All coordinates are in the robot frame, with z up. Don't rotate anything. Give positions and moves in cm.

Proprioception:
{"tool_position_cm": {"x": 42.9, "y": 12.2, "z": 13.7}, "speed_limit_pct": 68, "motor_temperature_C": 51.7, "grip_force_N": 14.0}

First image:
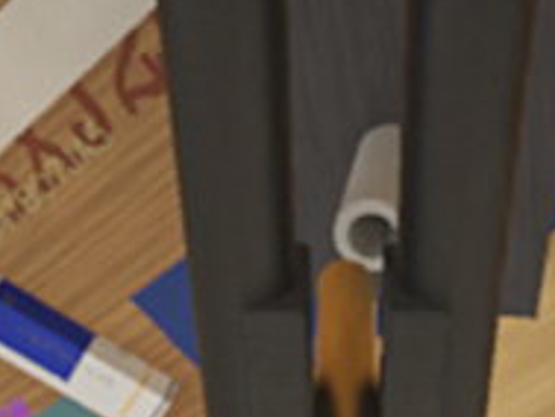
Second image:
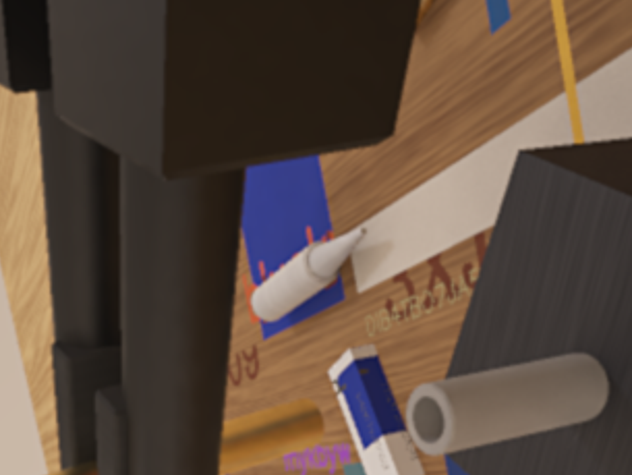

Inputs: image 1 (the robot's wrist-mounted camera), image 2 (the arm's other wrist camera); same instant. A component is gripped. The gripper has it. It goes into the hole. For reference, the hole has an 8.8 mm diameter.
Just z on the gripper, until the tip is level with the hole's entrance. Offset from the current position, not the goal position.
{"x": 0.0, "y": 0.0, "z": -2.5}

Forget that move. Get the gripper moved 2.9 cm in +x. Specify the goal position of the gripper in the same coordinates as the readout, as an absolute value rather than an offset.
{"x": 45.8, "y": 12.2, "z": 13.7}
